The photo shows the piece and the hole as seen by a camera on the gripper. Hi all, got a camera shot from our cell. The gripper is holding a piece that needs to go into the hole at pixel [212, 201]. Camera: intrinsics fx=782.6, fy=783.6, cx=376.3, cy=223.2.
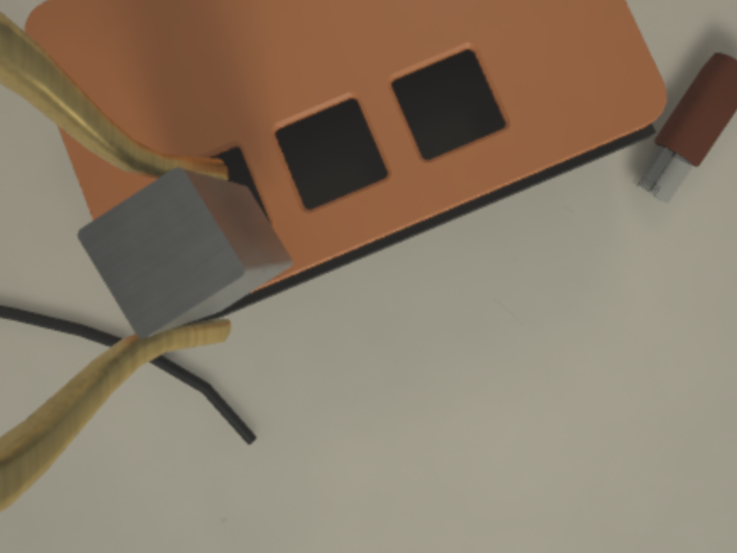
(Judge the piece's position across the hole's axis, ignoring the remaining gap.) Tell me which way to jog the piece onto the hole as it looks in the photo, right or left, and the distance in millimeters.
Left, 7.9 millimeters
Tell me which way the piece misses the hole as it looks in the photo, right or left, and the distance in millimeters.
Right, 7.9 millimeters
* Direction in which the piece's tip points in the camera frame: [0.07, 0.02, 1.00]
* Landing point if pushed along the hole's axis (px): (242, 252)
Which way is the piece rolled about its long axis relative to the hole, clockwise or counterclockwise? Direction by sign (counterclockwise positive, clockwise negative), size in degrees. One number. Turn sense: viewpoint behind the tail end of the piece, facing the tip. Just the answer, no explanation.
9.3
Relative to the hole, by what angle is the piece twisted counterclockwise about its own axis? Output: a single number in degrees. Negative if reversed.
9.3
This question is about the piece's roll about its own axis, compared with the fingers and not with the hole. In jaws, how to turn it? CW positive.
+30.8°
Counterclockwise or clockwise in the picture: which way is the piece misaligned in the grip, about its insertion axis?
counterclockwise
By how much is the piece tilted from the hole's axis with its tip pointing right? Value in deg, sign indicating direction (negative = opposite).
0.9
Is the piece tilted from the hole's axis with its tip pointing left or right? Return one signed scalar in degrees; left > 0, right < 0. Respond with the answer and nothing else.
-0.9
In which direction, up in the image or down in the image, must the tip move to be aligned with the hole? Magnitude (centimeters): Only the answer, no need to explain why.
1.27 cm up
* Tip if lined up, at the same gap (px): (198, 195)
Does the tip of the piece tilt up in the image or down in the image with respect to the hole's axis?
Up
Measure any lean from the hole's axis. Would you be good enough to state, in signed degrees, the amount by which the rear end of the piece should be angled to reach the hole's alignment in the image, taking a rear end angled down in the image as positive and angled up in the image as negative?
-4.4°
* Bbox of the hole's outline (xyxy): [154, 142, 271, 261]
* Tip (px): (230, 248)
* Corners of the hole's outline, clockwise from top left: (154, 177), (238, 142), (271, 226), (187, 261)
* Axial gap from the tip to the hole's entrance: 1.31 cm
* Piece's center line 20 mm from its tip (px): (206, 250)
